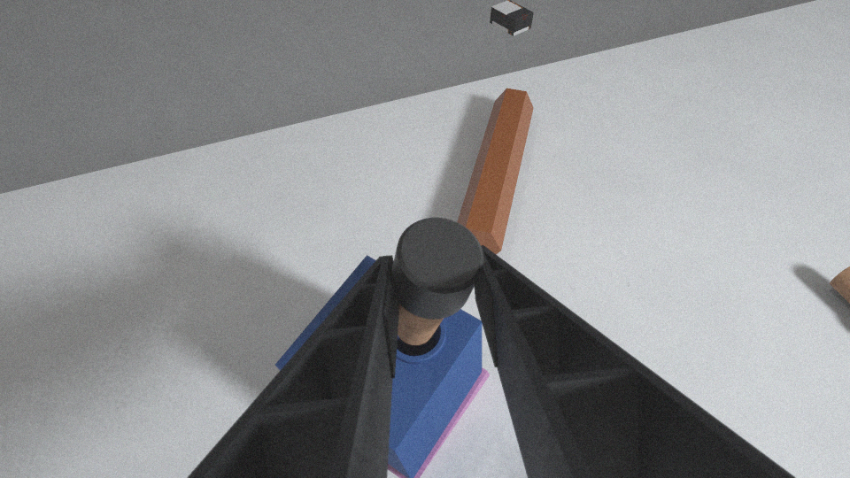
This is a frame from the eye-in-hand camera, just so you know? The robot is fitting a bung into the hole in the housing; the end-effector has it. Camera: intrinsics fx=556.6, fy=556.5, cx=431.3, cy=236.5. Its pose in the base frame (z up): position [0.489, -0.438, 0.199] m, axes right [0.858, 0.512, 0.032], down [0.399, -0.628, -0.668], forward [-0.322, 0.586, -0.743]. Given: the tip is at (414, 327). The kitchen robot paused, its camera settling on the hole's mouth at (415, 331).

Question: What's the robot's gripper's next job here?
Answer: Tilt the bung's tail end 13.4° left and 3.6° farther from the camera, pivoting on its tip. Then guide it straight in.

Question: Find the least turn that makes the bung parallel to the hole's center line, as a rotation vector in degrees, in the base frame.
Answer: [7, -12, -2]

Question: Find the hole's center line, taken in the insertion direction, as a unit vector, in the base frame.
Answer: [0.01, 0.18, -0.98]

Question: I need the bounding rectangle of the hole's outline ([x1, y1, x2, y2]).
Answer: [390, 308, 440, 356]

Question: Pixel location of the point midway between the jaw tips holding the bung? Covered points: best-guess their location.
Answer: (434, 278)

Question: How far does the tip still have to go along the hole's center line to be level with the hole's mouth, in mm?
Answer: 3.7 mm

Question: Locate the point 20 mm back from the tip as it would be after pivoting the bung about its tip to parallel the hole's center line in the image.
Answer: (407, 296)

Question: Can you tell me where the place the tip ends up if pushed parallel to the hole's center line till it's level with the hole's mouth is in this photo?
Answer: (415, 332)

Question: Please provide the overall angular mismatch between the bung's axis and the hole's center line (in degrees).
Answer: 13.9
